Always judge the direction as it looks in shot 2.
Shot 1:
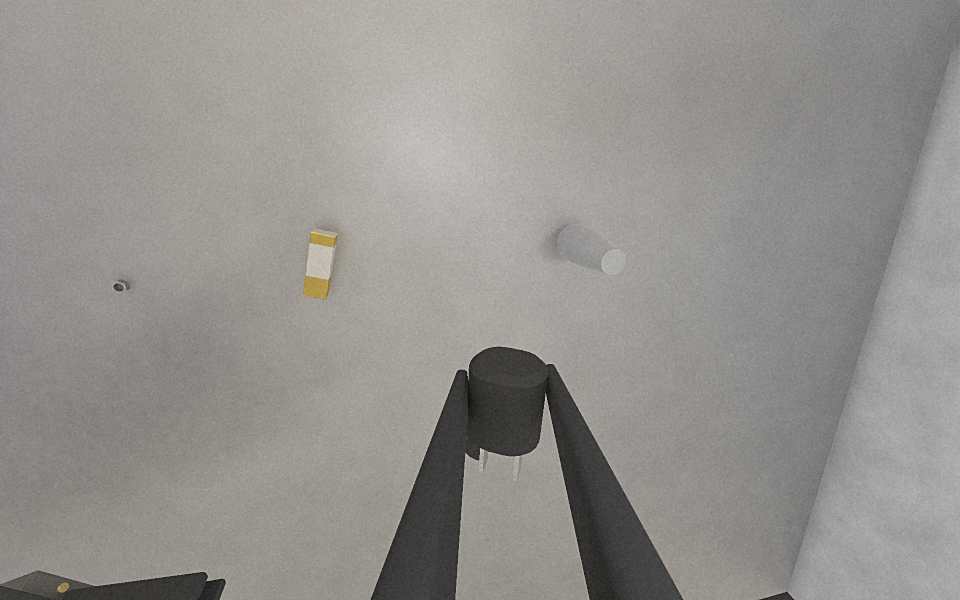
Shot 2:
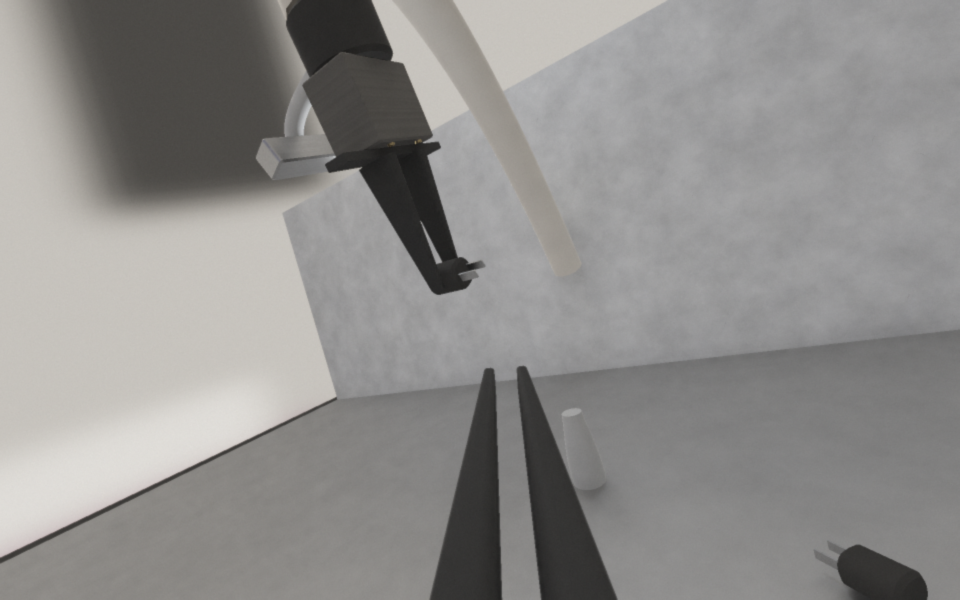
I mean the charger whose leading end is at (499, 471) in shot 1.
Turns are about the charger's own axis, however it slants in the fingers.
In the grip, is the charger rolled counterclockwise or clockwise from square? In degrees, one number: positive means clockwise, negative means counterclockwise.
-16

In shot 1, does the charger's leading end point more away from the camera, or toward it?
Away

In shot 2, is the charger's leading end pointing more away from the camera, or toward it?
Toward
